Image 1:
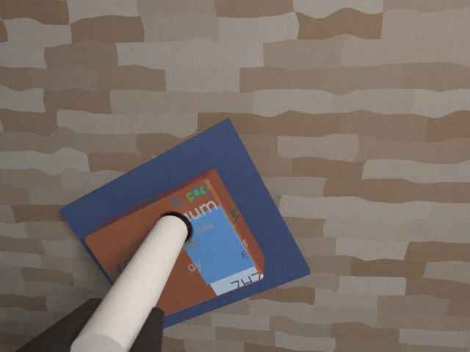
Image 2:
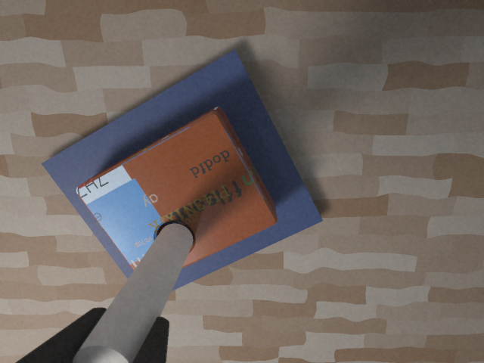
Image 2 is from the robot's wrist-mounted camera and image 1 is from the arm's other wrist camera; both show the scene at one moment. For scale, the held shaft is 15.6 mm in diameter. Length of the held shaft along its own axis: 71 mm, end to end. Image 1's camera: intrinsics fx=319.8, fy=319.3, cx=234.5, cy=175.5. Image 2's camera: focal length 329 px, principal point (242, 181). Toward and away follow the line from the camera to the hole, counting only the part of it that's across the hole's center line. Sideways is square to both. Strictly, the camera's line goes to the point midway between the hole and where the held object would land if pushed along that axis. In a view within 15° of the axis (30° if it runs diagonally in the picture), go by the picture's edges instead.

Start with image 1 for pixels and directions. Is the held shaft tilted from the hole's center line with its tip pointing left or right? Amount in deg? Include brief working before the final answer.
Tip at (171, 230)
50 mm back along its center line: (130, 302)
If it were straight, that would be at (122, 301)
The difference has a component of 7.1 px right
At about 3.1 px/mm, that's 7.1 / 3.1 = 2.3 mm
Its rear end leans asin(2.3 / 50) = 3° that way, so its tip points left
Answer: Left, 3°
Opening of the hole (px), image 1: (173, 229)
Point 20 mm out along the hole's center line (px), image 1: (158, 251)
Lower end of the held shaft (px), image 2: (176, 239)
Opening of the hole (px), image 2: (174, 238)
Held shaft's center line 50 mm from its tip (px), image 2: (134, 313)
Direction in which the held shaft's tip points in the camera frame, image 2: [0.08, -0.30, 0.95]
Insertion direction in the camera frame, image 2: [0.02, -0.31, 0.95]
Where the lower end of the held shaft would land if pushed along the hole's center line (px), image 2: (176, 238)
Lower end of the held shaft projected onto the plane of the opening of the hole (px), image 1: (171, 230)
